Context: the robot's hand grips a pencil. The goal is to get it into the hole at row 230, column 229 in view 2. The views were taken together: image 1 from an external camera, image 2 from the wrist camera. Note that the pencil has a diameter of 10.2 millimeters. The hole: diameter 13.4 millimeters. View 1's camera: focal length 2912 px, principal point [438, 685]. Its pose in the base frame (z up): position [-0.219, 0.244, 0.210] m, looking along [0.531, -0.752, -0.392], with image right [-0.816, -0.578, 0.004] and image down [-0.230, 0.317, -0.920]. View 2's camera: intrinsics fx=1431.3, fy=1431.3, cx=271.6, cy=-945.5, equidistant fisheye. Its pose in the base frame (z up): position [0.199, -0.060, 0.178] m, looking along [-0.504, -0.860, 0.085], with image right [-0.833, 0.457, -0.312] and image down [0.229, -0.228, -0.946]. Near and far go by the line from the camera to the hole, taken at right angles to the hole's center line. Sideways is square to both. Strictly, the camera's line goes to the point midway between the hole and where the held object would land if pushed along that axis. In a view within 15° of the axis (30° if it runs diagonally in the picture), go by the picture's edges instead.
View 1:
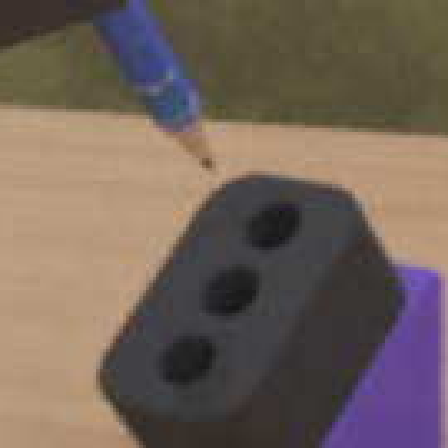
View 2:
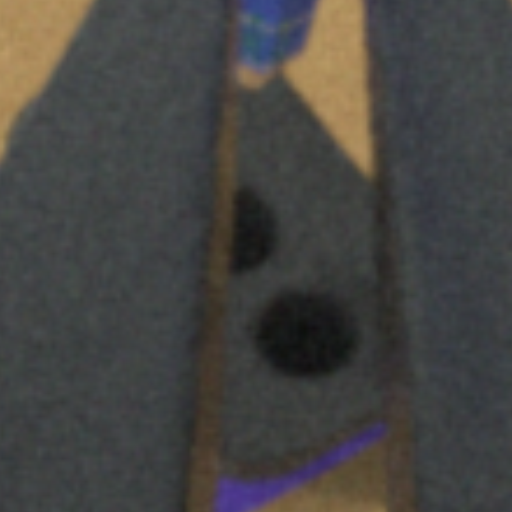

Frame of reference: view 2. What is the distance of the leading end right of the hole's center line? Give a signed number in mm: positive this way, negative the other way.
1.4

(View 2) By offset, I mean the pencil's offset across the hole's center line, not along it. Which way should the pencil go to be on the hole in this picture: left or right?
left

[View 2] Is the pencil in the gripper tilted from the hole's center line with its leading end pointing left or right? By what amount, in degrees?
left, 3°

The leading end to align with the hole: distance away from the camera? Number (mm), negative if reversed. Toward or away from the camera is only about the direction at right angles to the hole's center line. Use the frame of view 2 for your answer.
-10.5
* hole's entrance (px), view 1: [229, 291]
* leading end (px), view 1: [211, 170]
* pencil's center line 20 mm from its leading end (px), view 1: [172, 106]
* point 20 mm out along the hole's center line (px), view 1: [189, 230]
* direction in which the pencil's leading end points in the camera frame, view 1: [0.33, 0.49, 0.81]
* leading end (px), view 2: [248, 88]
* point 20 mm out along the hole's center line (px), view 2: [231, 191]
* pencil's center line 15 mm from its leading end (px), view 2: [259, 44]
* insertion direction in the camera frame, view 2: [-0.03, 0.89, 0.46]
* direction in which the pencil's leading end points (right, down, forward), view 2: [-0.09, 0.88, 0.46]
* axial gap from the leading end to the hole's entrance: 31.6 mm
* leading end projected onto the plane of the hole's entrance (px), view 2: [243, 164]
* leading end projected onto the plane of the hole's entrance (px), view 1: [273, 268]

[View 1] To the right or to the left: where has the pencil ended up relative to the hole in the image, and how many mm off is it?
To the right, 10.5 mm

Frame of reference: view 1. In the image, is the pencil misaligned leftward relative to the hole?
No
